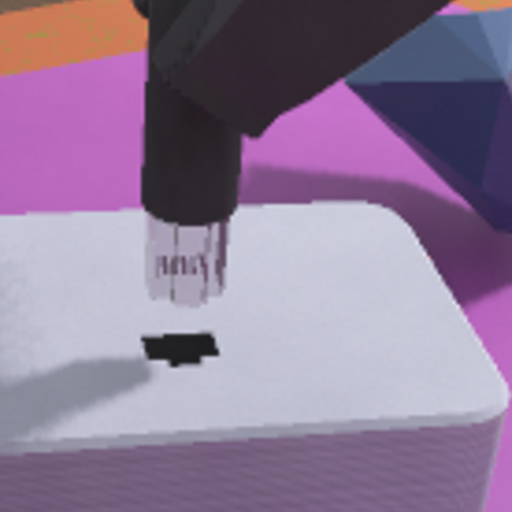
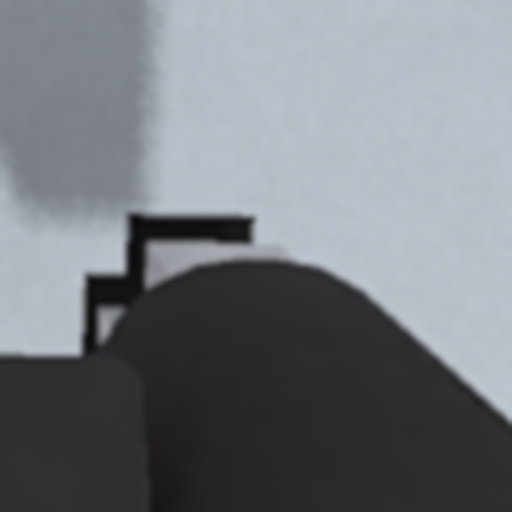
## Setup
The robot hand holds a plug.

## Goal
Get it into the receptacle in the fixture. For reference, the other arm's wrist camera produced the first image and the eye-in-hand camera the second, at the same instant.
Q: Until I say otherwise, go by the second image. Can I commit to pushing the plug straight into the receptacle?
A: Yes. It's lined up and straight, so slide it straight in.
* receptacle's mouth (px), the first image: [180, 346]
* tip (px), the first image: [183, 288]
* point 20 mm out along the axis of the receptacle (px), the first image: [186, 239]
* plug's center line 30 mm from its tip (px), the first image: [194, 114]
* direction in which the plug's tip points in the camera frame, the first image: [-0.05, 0.84, 0.55]
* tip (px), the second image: [207, 358]
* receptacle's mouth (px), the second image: [185, 323]
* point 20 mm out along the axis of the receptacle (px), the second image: [228, 394]
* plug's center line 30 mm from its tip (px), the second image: [298, 506]
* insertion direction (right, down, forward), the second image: [0.02, -0.29, 0.96]
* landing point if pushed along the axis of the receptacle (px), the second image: [185, 321]
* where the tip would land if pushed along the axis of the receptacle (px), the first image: [179, 346]
